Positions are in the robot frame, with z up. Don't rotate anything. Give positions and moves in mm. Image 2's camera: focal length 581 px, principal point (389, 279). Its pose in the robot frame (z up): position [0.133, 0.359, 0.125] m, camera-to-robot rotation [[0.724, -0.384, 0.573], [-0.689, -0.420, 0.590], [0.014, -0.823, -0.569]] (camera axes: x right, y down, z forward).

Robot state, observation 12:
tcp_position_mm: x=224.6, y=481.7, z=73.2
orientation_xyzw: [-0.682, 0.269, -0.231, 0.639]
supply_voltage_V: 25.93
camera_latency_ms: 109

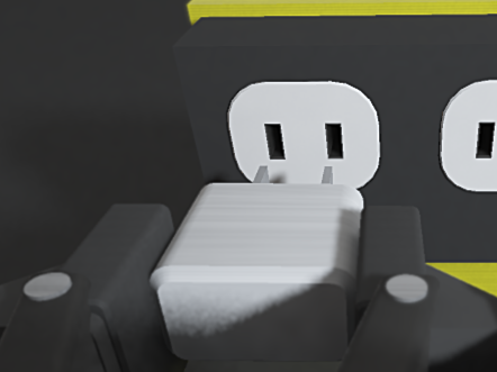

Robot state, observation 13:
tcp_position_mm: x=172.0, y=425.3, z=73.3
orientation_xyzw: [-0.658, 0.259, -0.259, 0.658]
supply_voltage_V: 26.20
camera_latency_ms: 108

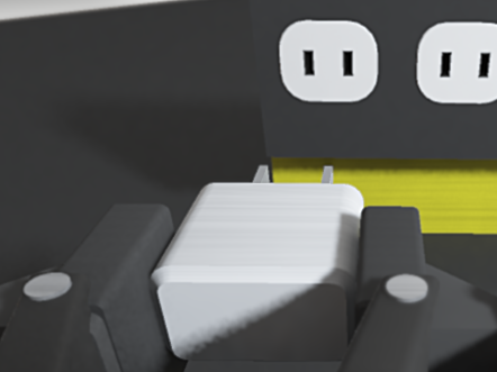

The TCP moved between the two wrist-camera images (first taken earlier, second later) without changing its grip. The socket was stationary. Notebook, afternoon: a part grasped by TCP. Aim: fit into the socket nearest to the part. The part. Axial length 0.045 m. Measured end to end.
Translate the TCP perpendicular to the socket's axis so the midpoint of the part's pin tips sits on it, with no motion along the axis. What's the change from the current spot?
x=-0.4, y=0.3, z=0.0
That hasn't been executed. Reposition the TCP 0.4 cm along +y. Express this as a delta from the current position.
x=0.0, y=4.0, z=0.0
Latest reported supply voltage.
26.20 V
